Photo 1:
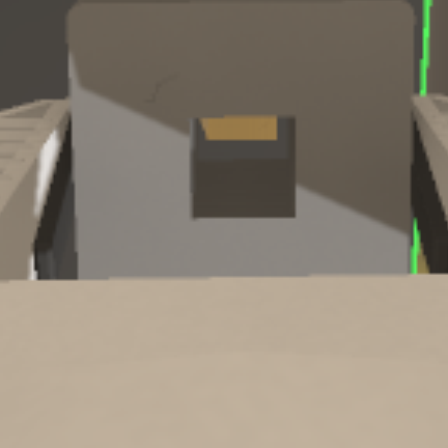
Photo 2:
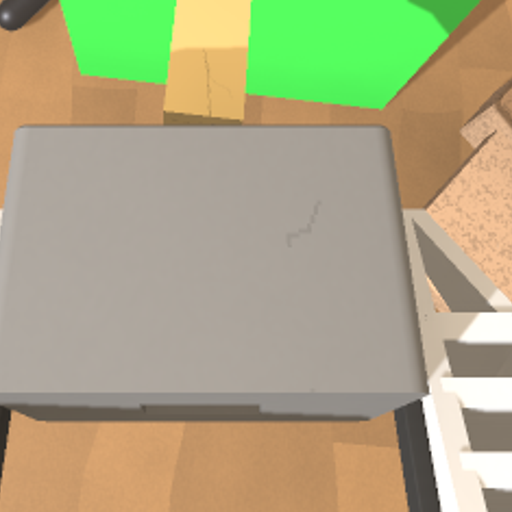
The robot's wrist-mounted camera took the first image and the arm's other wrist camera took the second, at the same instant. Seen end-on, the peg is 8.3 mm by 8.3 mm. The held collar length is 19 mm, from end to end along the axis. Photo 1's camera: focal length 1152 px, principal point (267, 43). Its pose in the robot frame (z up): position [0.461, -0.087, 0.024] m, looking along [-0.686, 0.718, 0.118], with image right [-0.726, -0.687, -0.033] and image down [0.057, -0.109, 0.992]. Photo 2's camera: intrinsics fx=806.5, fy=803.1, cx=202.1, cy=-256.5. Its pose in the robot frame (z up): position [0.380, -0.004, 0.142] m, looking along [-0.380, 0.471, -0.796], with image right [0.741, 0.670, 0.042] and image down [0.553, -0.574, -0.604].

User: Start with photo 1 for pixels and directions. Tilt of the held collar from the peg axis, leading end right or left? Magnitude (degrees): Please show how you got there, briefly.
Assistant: Leading end at (242, 115)
10 mm back along its center line: (242, 142)
If it were straight, that would be at (251, 133)
The difference has a component of 9.2 px left
At about 9.35 px/mm, that's 9.2 / 9.35 = 1.0 mm
Its back end leans asin(1.0 / 10) = 6° that way, so its leading end points right
=> right, 6 degrees
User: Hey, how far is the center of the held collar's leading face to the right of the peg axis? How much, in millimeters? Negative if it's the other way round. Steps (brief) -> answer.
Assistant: Leading end at (242, 115), peg at (243, 105)
Gap along the axis ≈ 5.1 mm
Pushed straight on, it lands at (238, 108)
Its miss has a component of 5.1 px left
Scale that way ≈ 8.35 px/mm
Offset = 5.1 / 8.35 = 0.6 mm
=> -0.6
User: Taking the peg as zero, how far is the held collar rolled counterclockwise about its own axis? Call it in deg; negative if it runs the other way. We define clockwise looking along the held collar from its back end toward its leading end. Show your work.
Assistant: Across its leading end, its midline runs from (96, 117) to (387, 114)
Matched to the peg, that would run from (95, 111) to (387, 120)
So it's rolled about 3° counterclockwise
=> 3
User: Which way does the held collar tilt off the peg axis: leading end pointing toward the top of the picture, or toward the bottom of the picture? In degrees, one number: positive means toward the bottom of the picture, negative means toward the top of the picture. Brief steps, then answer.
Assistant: Leading end at (242, 115)
10 mm back along its center line: (242, 142)
If it were straight, that would be at (251, 133)
The difference has a component of 8.9 px toward the bottom of the picture
At about 9.23 px/mm, that's 8.9 / 9.23 = 1.0 mm
Its back end leans asin(1.0 / 10) = 6° that way, so its leading end points toward the top of the picture
=> -6
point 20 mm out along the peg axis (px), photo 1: (263, 139)
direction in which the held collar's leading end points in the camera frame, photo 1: [-0.02, -0.22, 0.98]
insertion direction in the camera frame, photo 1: [-0.12, -0.12, 0.98]
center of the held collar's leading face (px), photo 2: (202, 177)
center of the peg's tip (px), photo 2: (201, 124)
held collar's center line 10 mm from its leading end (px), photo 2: (202, 292)
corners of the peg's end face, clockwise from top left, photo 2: (163, 110), (243, 120), (237, 137), (163, 128)
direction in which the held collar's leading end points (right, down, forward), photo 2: [0.00, -0.73, 0.68]
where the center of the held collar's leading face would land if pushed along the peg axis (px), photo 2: (207, 124)
